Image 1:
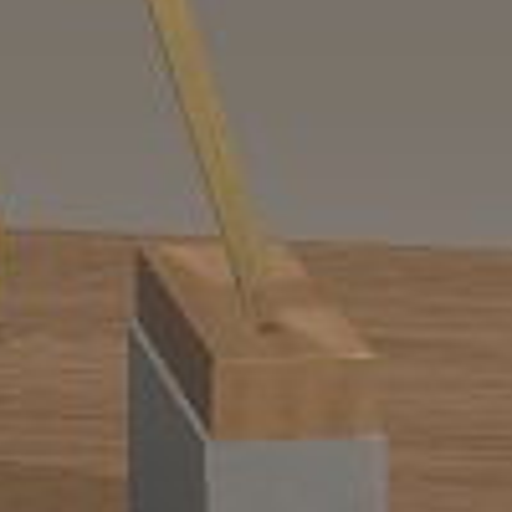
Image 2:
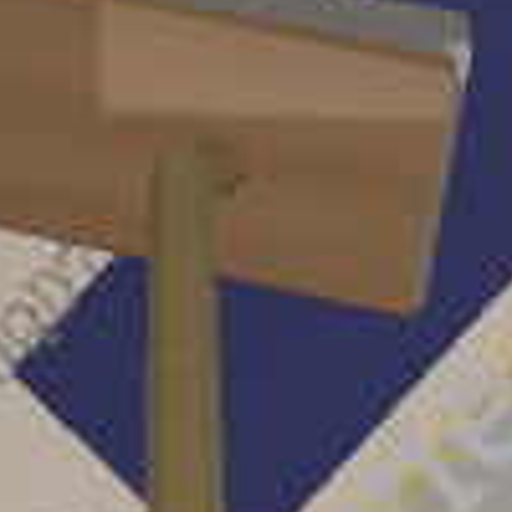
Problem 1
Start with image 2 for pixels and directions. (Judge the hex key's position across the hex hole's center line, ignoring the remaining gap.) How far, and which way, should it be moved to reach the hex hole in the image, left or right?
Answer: 2 mm right
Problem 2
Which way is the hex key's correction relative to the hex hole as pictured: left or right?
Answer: Right
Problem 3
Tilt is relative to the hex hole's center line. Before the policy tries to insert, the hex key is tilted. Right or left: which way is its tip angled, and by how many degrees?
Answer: Left, 6 degrees
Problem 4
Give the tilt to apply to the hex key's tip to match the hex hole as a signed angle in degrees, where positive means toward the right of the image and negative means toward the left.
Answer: +6°
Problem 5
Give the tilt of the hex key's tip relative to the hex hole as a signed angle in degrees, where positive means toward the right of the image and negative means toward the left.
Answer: -6°
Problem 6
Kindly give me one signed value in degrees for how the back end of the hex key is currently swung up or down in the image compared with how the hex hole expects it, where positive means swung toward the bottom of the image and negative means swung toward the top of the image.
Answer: +19°
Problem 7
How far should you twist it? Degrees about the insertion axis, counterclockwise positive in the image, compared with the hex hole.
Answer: -11
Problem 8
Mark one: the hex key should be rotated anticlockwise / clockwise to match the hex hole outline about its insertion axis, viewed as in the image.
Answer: clockwise
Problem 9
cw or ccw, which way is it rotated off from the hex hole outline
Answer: ccw
